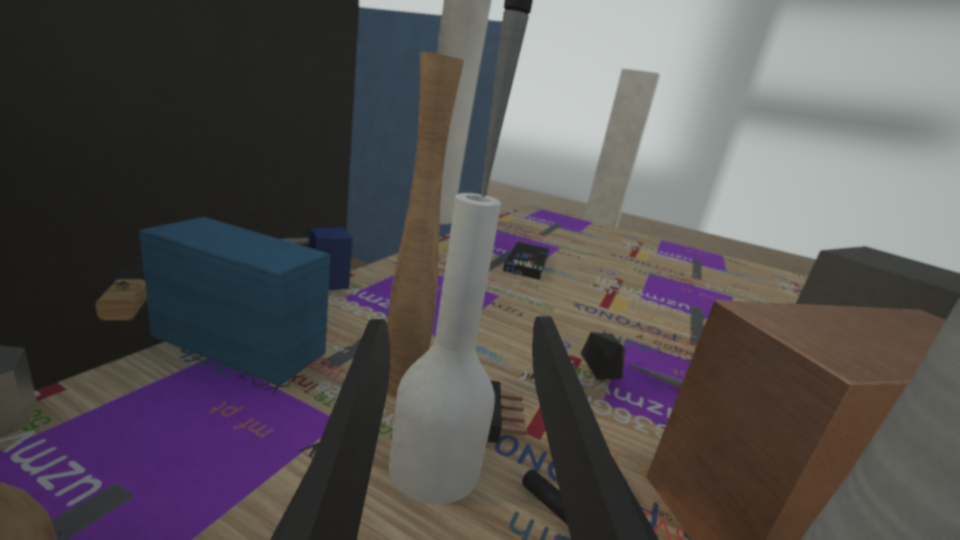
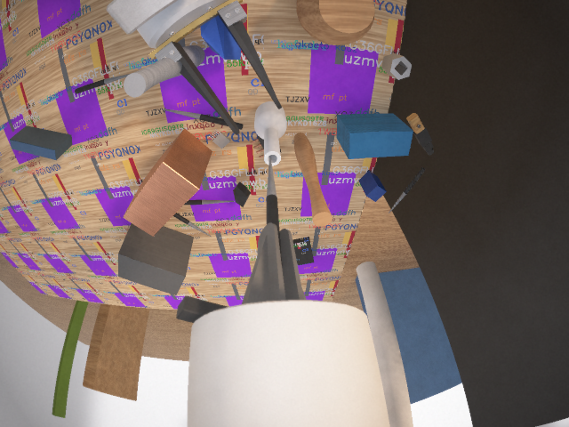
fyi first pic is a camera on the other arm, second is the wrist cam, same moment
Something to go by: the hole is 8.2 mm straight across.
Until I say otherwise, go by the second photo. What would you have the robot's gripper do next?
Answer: Shift the grasped dispenser 1.8 mm right and 1.2 mm farther from the camera. Then slide it straight in.
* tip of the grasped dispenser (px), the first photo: (483, 196)
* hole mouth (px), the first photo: (478, 198)
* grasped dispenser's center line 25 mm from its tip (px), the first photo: (498, 110)
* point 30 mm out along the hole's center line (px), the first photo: (495, 96)
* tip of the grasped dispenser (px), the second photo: (270, 158)
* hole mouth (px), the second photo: (272, 158)
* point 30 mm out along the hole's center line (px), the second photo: (273, 179)
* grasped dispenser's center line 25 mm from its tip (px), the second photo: (270, 176)
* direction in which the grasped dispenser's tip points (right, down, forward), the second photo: [-0.08, -0.73, 0.68]
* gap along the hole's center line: 1.3 mm
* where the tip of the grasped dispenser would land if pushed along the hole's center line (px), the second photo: (270, 157)
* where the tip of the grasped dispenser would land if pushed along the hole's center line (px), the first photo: (482, 200)
